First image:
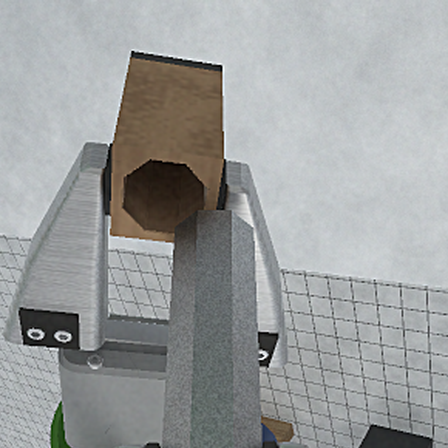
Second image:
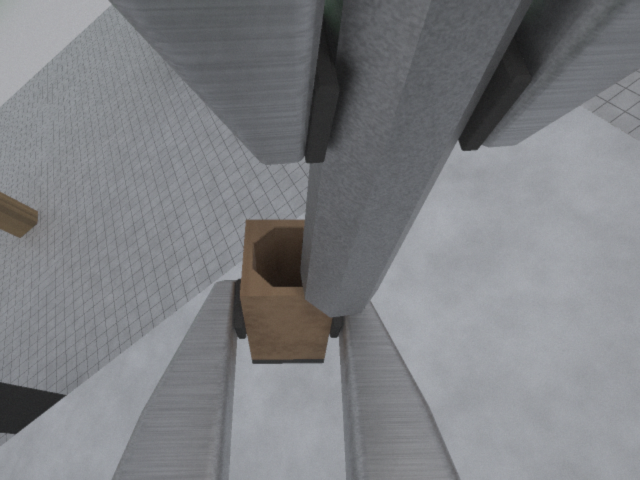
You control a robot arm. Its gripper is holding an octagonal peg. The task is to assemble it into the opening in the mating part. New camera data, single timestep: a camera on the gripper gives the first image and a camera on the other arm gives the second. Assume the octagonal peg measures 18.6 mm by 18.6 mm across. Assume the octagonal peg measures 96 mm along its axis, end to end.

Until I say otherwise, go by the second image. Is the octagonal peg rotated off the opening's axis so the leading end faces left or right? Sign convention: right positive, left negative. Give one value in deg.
-1.4
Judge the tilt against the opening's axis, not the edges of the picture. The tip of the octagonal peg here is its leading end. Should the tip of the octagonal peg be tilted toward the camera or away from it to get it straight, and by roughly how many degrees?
Toward the camera, 8.0°
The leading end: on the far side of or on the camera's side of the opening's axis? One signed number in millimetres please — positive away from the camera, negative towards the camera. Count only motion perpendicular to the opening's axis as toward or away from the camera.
-7.1
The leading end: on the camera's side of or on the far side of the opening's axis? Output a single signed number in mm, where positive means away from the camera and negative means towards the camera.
-7.1
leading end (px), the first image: (214, 239)
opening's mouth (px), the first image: (164, 199)
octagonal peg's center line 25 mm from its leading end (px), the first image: (213, 321)
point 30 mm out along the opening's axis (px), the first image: (157, 283)
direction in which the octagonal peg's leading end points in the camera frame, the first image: [-0.02, -0.82, 0.58]
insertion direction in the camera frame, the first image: [-0.04, -0.73, 0.69]
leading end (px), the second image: (338, 280)
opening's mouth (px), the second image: (288, 255)
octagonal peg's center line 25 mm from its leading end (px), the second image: (352, 233)
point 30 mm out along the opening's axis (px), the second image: (288, 176)
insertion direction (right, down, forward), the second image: [-0.05, 0.59, 0.80]
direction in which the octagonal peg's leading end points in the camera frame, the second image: [-0.06, 0.47, 0.88]
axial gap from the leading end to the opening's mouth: 1.5 mm
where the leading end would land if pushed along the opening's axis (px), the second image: (338, 283)
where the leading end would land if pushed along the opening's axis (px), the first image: (214, 235)
